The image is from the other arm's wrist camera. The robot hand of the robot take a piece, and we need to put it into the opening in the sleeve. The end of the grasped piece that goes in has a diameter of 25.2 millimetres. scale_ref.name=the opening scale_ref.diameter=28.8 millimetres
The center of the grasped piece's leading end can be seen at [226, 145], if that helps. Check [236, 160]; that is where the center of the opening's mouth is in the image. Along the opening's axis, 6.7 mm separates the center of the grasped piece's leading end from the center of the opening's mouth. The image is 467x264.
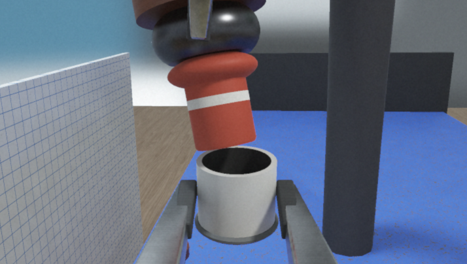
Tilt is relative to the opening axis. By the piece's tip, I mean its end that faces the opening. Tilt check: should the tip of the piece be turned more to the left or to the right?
left
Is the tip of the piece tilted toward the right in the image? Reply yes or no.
yes
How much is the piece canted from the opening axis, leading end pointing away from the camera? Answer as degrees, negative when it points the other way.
-16
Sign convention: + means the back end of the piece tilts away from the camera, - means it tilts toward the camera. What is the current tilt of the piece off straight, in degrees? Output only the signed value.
+16
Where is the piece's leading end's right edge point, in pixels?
[255, 139]
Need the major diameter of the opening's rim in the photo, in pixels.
69 px
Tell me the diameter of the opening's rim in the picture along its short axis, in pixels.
27 px
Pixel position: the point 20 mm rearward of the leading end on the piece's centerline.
[217, 96]
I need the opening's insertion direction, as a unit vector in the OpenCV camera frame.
[0.00, 0.95, 0.32]
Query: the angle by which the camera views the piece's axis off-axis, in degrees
85 deg
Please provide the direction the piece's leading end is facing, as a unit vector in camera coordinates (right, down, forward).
[0.18, 0.98, 0.05]
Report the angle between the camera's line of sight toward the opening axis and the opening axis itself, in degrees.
67 deg
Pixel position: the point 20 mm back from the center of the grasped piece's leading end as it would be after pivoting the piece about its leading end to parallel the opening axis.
[226, 97]
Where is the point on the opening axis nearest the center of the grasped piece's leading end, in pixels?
[236, 144]
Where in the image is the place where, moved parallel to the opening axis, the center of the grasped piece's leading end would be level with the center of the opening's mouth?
[226, 160]
